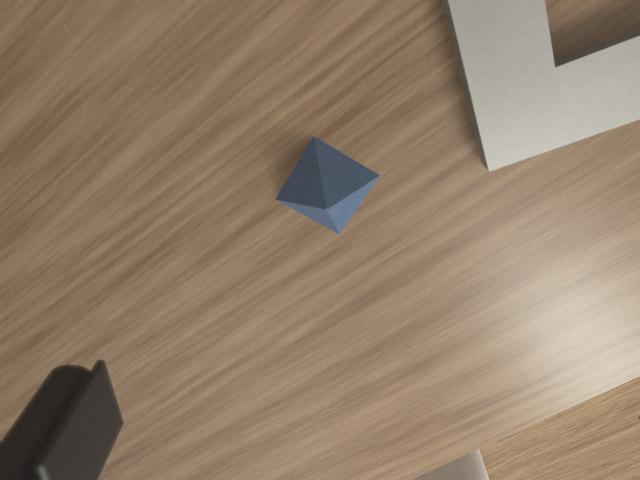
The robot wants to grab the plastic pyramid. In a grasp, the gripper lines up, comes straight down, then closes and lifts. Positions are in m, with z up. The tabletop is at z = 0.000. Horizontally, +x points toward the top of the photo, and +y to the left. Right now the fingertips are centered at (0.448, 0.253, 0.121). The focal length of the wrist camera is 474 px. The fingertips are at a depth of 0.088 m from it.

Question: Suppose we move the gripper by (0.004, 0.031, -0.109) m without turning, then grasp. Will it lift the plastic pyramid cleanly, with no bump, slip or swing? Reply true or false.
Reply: false

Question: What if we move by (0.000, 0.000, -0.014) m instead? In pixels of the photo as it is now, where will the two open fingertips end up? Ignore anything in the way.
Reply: (140, 343) and (610, 337)
